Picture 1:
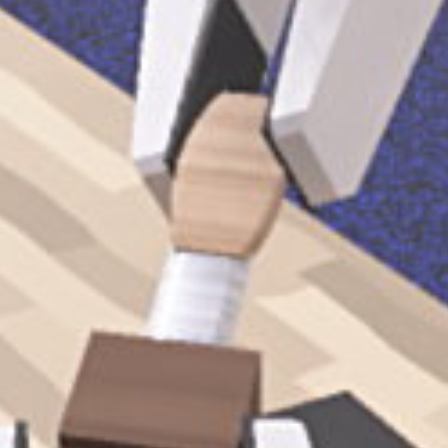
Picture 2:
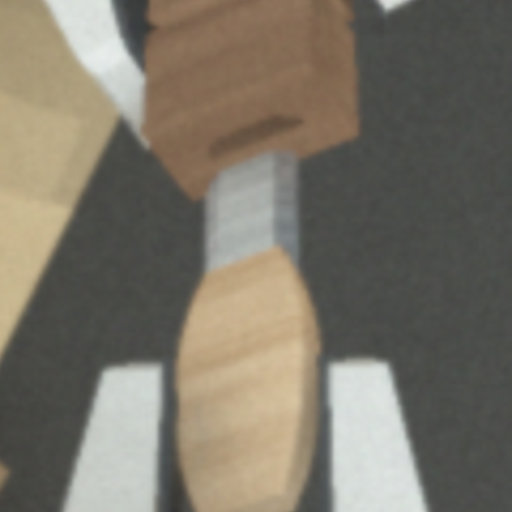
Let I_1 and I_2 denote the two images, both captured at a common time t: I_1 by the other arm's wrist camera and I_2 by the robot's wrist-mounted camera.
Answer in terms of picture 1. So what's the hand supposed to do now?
It's lined up and straight, so slide it straight in.
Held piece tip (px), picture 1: [185, 344]
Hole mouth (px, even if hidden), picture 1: [177, 372]
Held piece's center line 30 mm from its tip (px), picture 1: [250, 112]
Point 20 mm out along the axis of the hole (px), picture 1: [223, 207]
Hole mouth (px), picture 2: [249, 135]
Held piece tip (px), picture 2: [249, 165]
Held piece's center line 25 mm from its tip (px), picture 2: [247, 438]
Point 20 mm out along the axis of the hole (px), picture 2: [248, 342]
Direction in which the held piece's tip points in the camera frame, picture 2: [-0.02, -0.72, 0.69]
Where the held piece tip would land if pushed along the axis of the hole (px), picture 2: [249, 134]
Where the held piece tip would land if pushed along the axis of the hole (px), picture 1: [177, 372]
